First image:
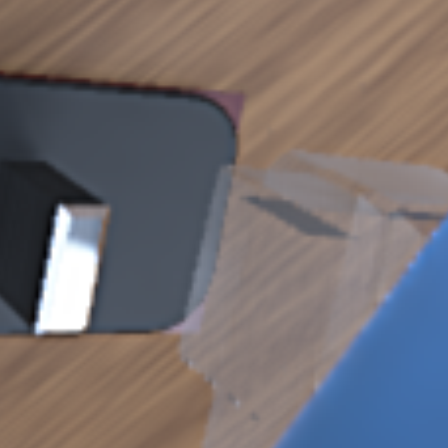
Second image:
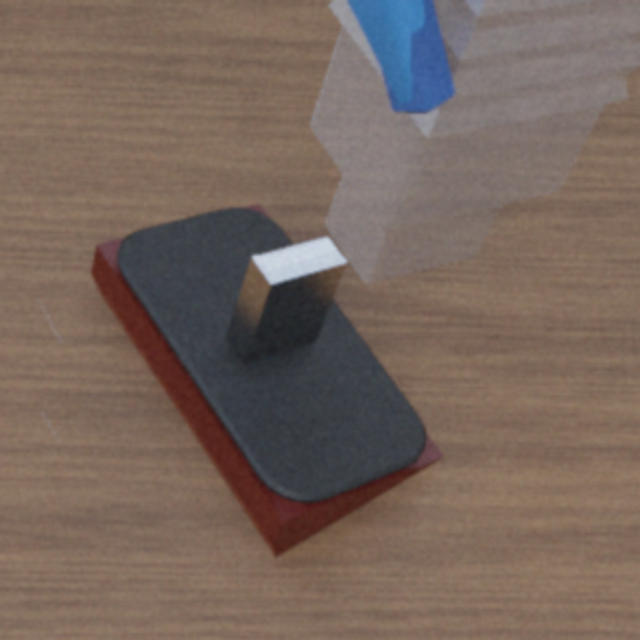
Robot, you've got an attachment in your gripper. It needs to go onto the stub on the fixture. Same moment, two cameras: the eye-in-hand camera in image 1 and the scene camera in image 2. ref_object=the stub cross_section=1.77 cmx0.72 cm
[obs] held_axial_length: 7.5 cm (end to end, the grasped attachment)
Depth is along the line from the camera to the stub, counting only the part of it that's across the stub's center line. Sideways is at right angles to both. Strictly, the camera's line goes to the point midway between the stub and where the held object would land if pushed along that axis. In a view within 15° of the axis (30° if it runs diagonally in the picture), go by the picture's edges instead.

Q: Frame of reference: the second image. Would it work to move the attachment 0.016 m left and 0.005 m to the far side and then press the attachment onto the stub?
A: Not yet. Turn the attachment 2° counterclockwise, as seen from its rear end. Then make that move, and push it straight on.
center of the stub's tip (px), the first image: (76, 272)
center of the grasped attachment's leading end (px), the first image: (248, 263)
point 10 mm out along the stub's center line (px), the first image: (105, 296)
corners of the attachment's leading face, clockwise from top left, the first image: (219, 164), (318, 174), (275, 359), (174, 357)
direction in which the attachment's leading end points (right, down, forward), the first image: [-0.59, -0.15, 0.79]
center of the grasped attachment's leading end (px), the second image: (402, 240)
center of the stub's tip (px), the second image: (301, 254)
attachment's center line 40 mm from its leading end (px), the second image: (477, 64)
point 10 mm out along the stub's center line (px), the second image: (314, 217)
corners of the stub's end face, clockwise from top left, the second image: (261, 255), (327, 237), (340, 254), (274, 273)
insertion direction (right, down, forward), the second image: [-0.32, 0.54, 0.78]
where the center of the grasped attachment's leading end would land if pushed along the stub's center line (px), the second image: (374, 304)
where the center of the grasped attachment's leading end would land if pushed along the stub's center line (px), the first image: (190, 225)

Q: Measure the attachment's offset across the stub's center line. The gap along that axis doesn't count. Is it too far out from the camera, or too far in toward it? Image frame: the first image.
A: Too far out from the camera, 10 mm.

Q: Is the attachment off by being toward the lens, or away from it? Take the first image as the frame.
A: Away from the lens, 10 mm.

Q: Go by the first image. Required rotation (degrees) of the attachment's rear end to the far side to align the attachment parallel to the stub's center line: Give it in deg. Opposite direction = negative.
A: 0
